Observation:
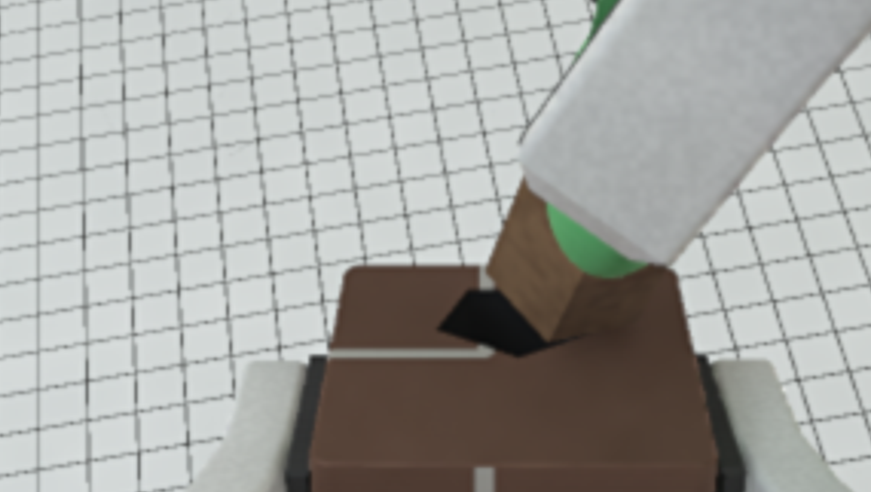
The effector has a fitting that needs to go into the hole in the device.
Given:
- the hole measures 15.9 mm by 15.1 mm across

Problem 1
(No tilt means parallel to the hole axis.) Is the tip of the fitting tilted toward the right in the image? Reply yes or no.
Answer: no
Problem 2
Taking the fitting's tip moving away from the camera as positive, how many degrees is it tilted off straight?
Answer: 26°
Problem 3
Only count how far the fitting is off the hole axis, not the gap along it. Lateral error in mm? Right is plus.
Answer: 4 mm
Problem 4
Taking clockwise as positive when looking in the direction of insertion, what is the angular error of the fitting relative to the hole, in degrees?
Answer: 9°
